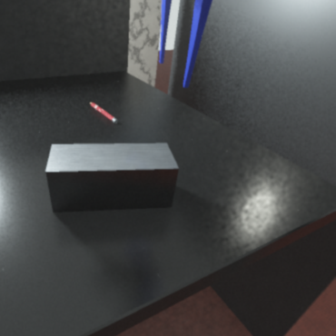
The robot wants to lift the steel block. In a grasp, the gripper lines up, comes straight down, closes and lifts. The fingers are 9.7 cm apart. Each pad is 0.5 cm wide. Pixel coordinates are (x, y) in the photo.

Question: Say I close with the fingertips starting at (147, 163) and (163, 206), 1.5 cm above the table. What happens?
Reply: It swings in the fingers, since they grip too far from its center of mass.
